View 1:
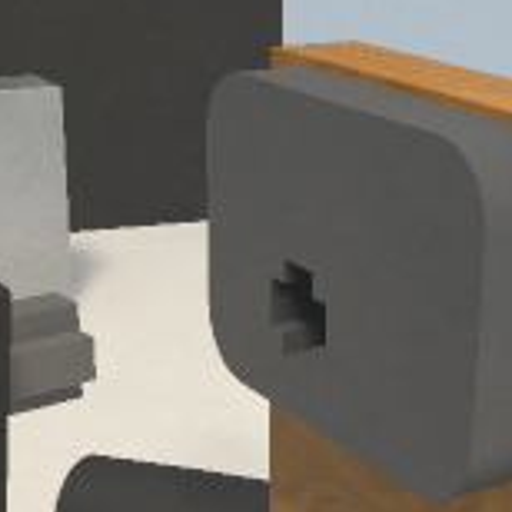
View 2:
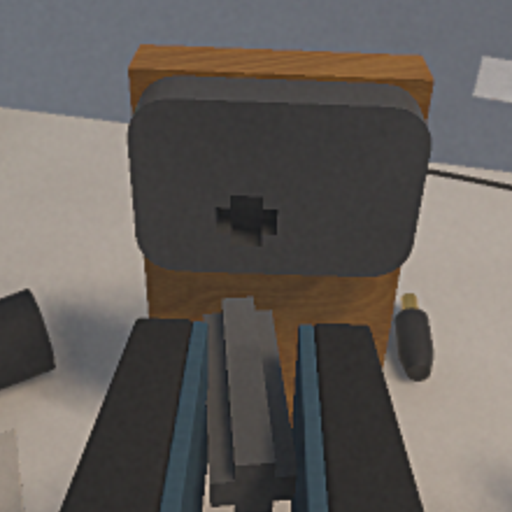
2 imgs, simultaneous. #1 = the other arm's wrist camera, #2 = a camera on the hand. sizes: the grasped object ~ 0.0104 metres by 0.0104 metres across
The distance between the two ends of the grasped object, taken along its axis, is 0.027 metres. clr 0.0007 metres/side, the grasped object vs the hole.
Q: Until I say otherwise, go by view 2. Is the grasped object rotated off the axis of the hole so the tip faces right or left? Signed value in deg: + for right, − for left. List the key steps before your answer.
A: Tip at x=237, y=323
20 mm back along its center line: x=248, y=436
If it were straight, that would be at x=228, y=437
The difference has a component of 19.9 px right
At about 7.87 px/mm, that's 19.9 / 7.87 = 2.5 mm
Its back end leans asin(2.5 / 20) = 7° that way, so its tip points left
Final answer: -7
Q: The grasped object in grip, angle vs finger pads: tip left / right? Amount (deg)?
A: left, 7 degrees
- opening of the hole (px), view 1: x=297, y=315
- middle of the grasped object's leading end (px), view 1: x=68, y=344
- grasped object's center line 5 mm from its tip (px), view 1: x=26, y=354
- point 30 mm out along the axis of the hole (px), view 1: x=53, y=360
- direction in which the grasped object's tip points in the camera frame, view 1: [0.76, -0.24, 0.60]
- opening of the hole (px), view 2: x=246, y=221
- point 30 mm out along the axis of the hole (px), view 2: x=237, y=338
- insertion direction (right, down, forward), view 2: [0.00, -0.51, 0.86]
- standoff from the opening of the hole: 28.1 mm
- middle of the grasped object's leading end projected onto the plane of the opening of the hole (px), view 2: x=245, y=215
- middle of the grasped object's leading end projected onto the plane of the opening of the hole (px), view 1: x=296, y=303
